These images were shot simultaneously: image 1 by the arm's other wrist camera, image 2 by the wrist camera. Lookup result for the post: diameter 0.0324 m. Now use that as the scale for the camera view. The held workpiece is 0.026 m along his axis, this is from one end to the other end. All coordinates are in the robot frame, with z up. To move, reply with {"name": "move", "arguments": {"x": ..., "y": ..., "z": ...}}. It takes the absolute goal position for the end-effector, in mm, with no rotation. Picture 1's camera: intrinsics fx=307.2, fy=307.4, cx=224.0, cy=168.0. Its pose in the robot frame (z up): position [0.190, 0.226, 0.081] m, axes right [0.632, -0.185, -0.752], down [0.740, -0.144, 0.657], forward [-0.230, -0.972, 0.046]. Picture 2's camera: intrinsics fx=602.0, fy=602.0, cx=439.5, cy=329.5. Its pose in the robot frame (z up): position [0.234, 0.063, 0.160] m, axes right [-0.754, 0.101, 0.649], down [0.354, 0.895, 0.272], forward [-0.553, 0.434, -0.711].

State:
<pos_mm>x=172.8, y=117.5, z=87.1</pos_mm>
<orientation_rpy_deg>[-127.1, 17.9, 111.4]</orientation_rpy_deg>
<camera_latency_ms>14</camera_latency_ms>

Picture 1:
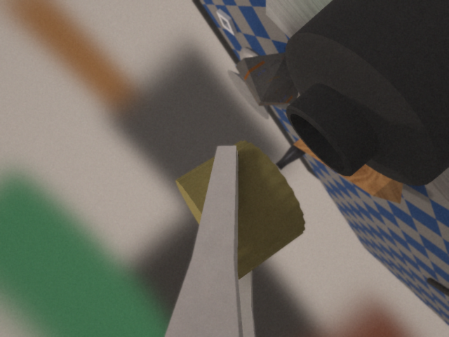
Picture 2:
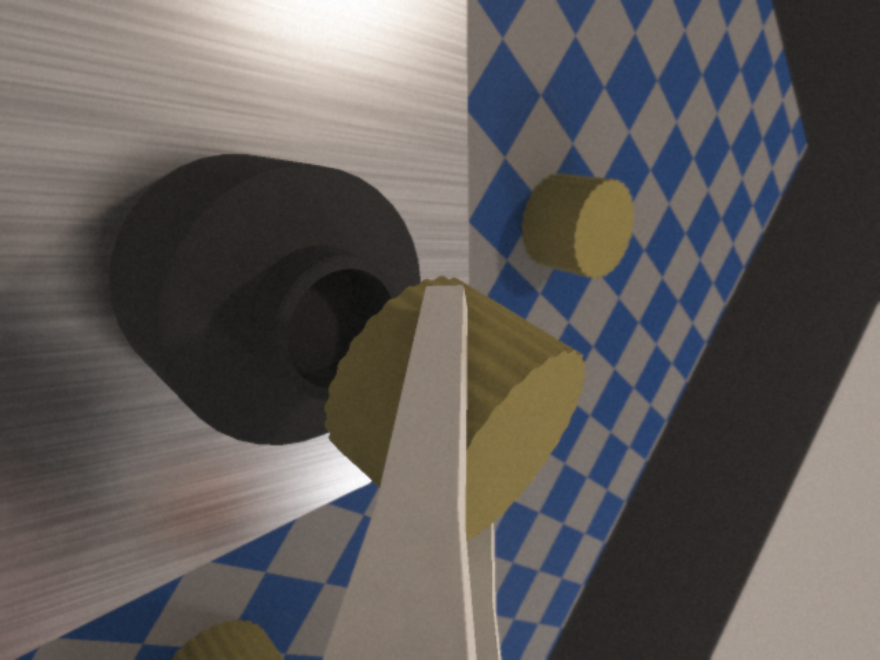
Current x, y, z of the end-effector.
x=172.8, y=117.5, z=87.1

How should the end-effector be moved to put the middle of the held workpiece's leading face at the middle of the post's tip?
{"name": "move", "arguments": {"x": 171.8, "y": 116.9, "z": 64.1}}

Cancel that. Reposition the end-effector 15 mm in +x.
{"name": "move", "arguments": {"x": 187.8, "y": 117.5, "z": 87.1}}

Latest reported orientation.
[-127.1, 17.9, 111.4]
